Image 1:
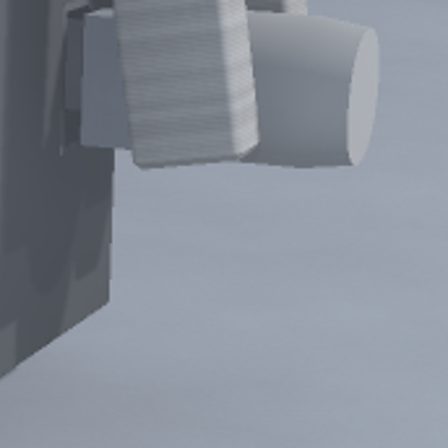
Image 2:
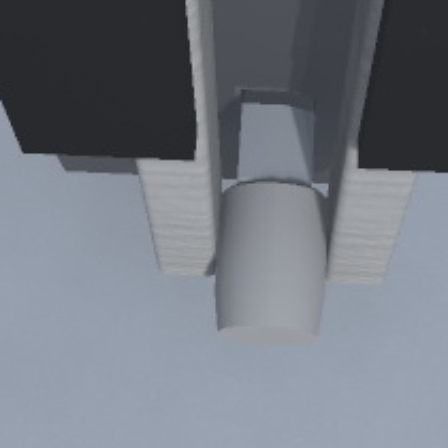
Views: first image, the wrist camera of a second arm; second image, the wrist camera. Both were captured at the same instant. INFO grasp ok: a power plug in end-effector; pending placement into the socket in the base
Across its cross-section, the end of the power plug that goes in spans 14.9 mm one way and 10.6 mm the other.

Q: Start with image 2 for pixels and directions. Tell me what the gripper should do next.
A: It's lined up and straight, so push it straight in.
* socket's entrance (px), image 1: (81, 73)
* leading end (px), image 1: (96, 74)
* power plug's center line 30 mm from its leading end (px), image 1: (340, 95)
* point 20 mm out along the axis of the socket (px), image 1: (241, 87)
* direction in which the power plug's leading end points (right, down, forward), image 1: [-0.93, -0.17, 0.31]
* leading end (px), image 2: (277, 123)
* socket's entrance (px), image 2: (278, 112)
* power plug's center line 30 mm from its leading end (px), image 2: (268, 317)
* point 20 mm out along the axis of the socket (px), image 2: (271, 238)
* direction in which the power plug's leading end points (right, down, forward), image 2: [0.06, -0.95, 0.31]
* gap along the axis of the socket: 2 mm
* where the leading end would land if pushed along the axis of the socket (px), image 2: (278, 112)
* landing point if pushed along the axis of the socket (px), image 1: (81, 73)

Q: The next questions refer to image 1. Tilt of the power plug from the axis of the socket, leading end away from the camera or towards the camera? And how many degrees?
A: 0 deg

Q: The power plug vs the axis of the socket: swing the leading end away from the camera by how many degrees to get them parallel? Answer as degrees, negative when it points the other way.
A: 0
